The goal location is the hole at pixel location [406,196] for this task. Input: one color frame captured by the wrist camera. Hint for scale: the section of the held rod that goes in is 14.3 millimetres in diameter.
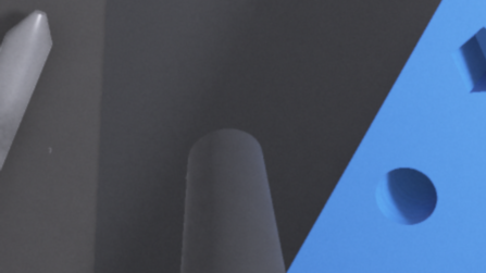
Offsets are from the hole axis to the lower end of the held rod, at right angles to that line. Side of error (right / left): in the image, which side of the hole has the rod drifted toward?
Left
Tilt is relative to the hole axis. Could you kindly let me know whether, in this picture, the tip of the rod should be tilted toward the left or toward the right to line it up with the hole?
The tip should be tilted toward the right.
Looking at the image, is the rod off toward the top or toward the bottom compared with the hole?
It's off toward the top of the image.
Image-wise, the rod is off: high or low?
High
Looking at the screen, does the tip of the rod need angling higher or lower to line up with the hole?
Lower
